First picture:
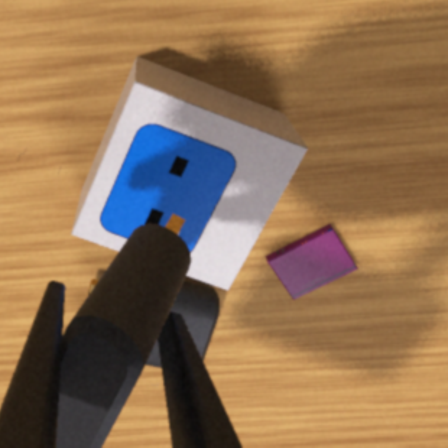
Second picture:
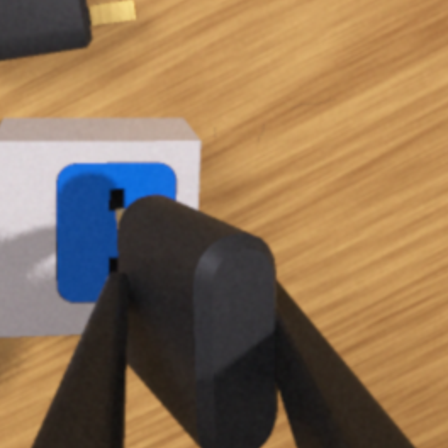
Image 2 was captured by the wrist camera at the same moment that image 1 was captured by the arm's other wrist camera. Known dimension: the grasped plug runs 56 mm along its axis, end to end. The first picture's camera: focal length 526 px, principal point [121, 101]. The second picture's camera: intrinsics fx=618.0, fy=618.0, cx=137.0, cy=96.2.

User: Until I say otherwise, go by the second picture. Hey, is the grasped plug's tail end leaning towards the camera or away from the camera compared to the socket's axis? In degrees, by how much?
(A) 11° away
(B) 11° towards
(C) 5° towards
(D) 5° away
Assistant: C
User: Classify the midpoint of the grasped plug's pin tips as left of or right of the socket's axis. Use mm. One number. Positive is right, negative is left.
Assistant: 1.1
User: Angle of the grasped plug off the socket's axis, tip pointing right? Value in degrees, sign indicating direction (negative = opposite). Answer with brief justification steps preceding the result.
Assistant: Tip at [124, 261]
50 mm back along its center line: [227, 341]
If it were straight, that would be at [144, 385]
The difference has a component of 89.9 px right
At about 5.44 px/mm, that's 89.9 / 5.44 = 16.5 mm
Its tail end leans asin(16.5 / 50) = 19° that way, so its tip points left
Answer: -19
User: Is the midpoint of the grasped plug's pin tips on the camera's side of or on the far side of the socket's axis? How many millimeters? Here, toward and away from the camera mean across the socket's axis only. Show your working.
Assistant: The second picture: tip at [124, 261], socket at [116, 234]
The first picture: tip at [162, 250], socket at [166, 192]
Let g be the gap along the axis, d the offset away from the second picture's camera, and s the offset to the right in the second picture
s ≈ 1.1 mm
In the second picture it looks 7.3 mm out along the axis: 0.4 g + 0.92 d - 0.01 s = 7.3
In the first picture it looks 17.1 mm out along the axis: 0.49 g - 0.83 d - 0.26 s = 17.1
Solving: g = 28.2 mm, d = -4.3 mm
Answer: camera's side, 4.3 mm
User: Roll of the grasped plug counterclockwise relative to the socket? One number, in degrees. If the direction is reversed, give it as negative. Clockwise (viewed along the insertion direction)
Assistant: 1
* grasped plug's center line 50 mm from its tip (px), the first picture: [90, 378]
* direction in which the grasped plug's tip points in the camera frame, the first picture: [0.38, -0.31, 0.87]
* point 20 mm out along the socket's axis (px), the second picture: [120, 263]
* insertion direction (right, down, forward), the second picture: [-0.09, -0.18, 0.98]
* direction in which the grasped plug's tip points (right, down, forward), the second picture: [-0.40, -0.05, 0.91]
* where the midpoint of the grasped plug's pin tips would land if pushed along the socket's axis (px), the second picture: [117, 220]
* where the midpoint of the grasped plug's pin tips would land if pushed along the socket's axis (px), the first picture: [160, 202]
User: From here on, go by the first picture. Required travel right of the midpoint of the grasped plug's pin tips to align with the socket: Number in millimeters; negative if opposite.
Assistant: 2.3
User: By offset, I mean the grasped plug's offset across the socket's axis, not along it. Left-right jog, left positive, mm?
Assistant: -2.3 mm
